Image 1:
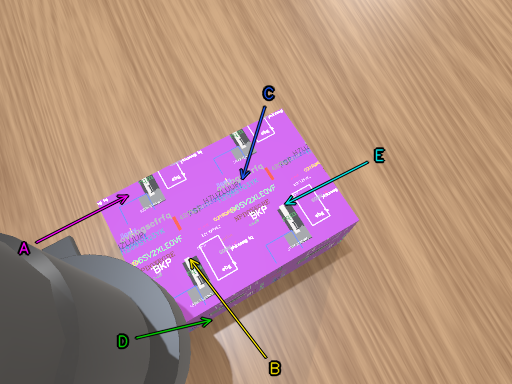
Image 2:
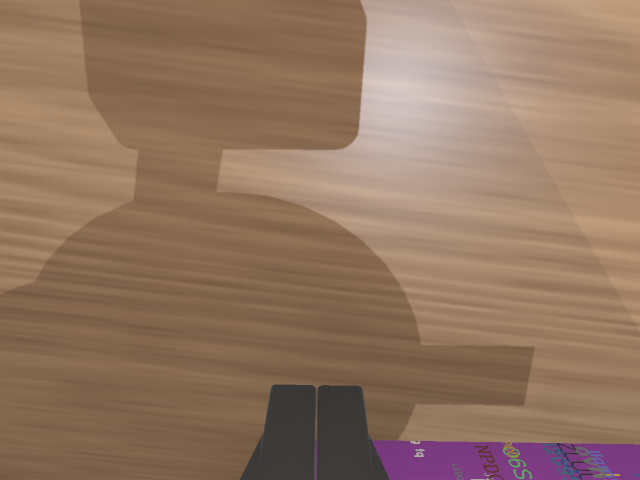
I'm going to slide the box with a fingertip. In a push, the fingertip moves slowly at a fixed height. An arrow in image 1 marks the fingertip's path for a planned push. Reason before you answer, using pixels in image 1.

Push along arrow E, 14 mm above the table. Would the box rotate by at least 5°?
Center of mass: (229, 224)
Path: (367, 162) to (286, 203)
Looking along the push, its line passes 1 mm left of the center of mass.
That leaves almost no lever to turn it.
Answer: No
